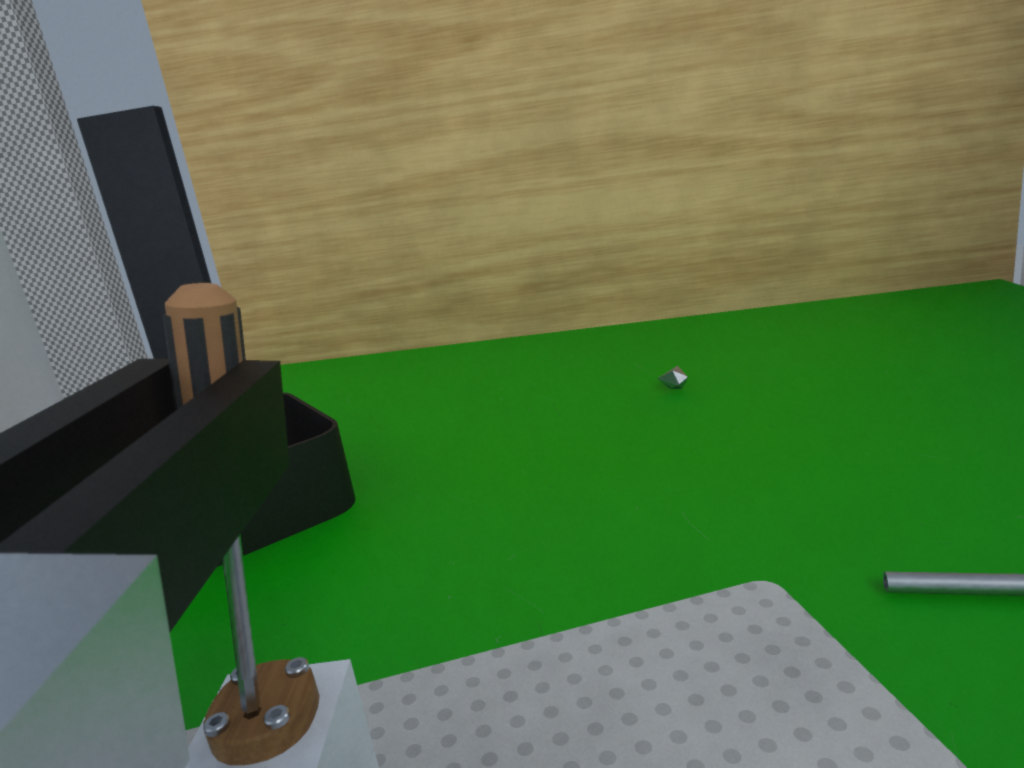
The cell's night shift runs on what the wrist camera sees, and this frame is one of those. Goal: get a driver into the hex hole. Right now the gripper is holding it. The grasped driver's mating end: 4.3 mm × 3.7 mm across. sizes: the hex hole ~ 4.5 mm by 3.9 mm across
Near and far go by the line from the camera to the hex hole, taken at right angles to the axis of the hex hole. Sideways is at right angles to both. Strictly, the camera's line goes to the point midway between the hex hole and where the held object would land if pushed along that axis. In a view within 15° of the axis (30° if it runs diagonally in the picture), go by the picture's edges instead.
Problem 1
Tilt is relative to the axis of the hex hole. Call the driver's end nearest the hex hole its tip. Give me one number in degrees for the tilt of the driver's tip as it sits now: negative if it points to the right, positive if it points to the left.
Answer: +8°

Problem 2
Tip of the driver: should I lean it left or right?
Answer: Right.

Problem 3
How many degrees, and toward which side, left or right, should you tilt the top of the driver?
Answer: 8 degrees, left
